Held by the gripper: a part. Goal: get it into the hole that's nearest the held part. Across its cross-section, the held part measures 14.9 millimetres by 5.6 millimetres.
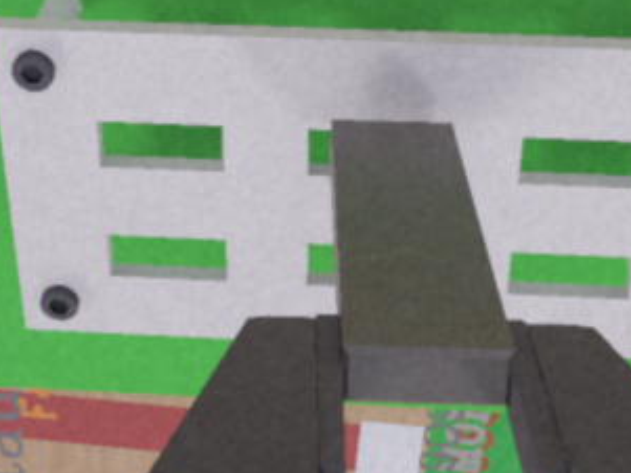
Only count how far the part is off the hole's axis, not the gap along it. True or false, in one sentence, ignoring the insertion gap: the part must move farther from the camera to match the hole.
True, it must move farther from the camera.
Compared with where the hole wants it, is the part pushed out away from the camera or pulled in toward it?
Pulled in
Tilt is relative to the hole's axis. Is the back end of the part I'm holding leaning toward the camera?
Yes.
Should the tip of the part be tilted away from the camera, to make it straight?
No
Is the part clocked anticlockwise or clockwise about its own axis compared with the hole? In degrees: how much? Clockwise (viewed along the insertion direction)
Clockwise, 1°
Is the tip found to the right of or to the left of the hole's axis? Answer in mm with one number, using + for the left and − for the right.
-2.4
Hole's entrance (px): [370, 154]
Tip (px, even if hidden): [390, 140]
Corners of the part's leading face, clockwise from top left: [335, 122], [446, 125], [444, 158], [334, 155]
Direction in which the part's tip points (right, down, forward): [0.01, -0.39, 0.92]
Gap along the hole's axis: 3.4 mm
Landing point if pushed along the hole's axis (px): [390, 126]
